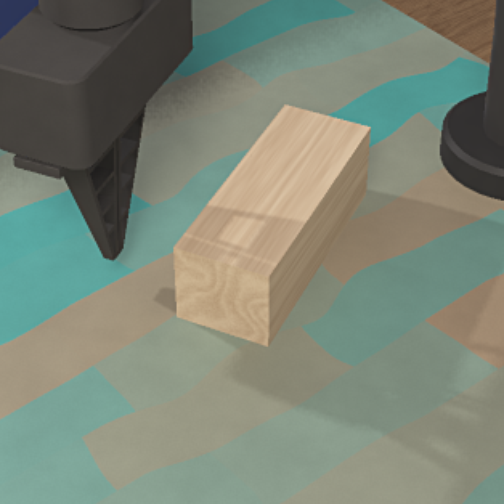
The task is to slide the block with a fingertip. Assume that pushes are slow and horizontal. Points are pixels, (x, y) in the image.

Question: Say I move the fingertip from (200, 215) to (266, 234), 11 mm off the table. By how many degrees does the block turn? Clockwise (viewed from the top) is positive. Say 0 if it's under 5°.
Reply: 0
